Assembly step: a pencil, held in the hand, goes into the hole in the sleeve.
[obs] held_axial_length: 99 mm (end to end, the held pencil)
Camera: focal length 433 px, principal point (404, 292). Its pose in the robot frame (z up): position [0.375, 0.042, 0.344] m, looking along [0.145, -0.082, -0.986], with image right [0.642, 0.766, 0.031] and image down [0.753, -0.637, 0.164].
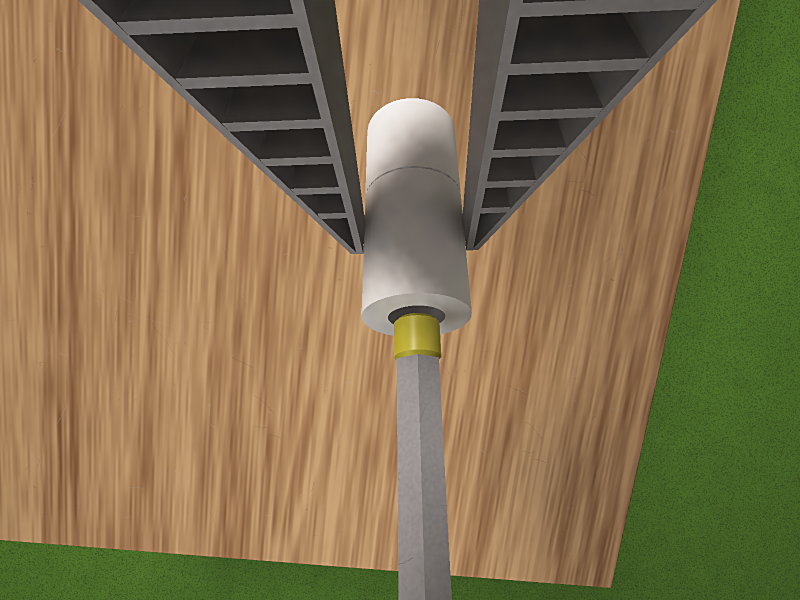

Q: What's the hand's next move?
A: It's lined up and straight, so slide it straight in.

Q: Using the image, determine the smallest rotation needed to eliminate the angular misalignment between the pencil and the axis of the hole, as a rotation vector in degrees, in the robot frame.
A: [0, 0, 0]

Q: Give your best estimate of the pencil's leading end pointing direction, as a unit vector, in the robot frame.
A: [-0.62, 0.52, -0.59]

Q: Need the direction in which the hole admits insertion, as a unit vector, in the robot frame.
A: [-0.62, 0.52, -0.59]
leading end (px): (416, 320)
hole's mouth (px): (416, 317)
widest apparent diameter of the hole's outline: 57 px
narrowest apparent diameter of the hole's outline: 23 px
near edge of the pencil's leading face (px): (416, 312)
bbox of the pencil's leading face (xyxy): [398, 312, 434, 327]
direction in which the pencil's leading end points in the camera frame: [-0.02, -0.89, 0.45]

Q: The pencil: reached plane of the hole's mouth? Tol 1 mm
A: yes
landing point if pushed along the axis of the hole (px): (416, 317)
